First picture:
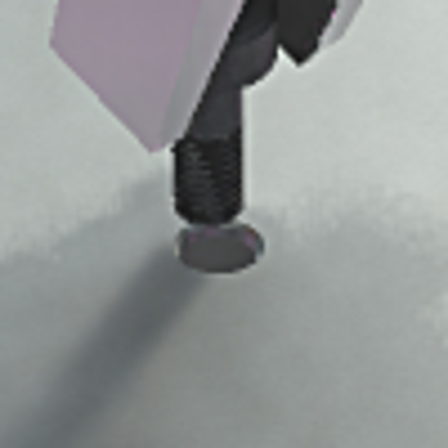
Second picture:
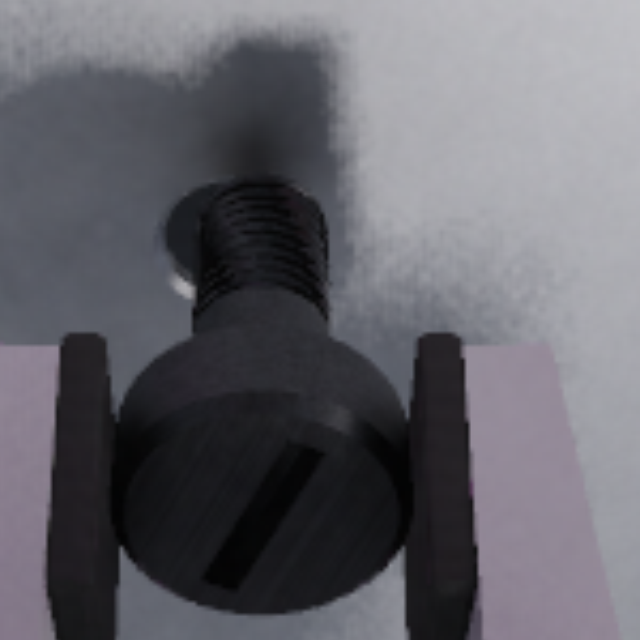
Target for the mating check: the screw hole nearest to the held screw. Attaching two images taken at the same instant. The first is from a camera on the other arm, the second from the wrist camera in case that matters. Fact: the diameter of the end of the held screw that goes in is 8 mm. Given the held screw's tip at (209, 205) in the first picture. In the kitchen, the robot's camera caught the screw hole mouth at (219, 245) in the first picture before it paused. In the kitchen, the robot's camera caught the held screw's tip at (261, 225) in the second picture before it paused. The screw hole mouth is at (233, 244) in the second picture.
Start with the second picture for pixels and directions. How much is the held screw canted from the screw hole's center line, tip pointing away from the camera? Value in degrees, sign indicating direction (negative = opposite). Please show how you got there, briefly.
Tip at (261, 225)
20 mm back along its center line: (261, 430)
If it were straight, that would be at (280, 424)
The difference has a component of 4.4 px away from the camera
At about 14.86 px/mm, that's 4.4 / 14.86 = 0.3 mm
Its rear end leans asin(0.3 / 20) = 1° that way, so its tip points toward the camera
Final answer: -1

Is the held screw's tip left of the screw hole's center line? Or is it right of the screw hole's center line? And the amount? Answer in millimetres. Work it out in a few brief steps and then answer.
Tip at (261, 225), screw hole at (233, 244)
Gap along the axis ≈ 2.9 mm
Pushed straight in, it lands at (259, 200)
Its miss has a component of 29.4 px right
Scale that way ≈ 16.22 px/mm
Offset = 29.4 / 16.22 = 1.8 mm
Final answer: Right, 1.8 mm

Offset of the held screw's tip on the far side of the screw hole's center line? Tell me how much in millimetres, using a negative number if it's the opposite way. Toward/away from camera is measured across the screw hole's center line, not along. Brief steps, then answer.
The second picture: tip at (261, 225), screw hole at (233, 244)
The first picture: tip at (209, 205), screw hole at (219, 245)
Let g be the gap along the axis, d the offset away from the second picture's camera, and s the offset to the right in the second picture
s ≈ 1.8 mm
In the second picture it looks -1.0 mm out along the axis: 0.54 g + 0.84 d - 0.01 s = -1.0
In the first picture it looks 4.4 mm out along the axis: 0.8 g - 0.4 d + 0.46 s = 4.4
Solving: g = 2.9 mm, d = -3.1 mm
Final answer: -3.1

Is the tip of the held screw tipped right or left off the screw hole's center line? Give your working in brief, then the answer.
Tip at (261, 225)
20 mm back along its center line: (261, 430)
If it were straight, that would be at (280, 424)
The difference has a component of 19.6 px left
At about 19.21 px/mm, that's 19.6 / 19.21 = 1.0 mm
Its rear end leans asin(1.0 / 20) = 3° that way, so its tip points right
Final answer: Right
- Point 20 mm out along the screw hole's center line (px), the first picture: (220, 93)
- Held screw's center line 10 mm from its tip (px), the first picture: (207, 133)
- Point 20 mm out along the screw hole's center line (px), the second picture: (247, 439)
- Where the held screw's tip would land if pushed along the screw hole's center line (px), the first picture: (208, 226)
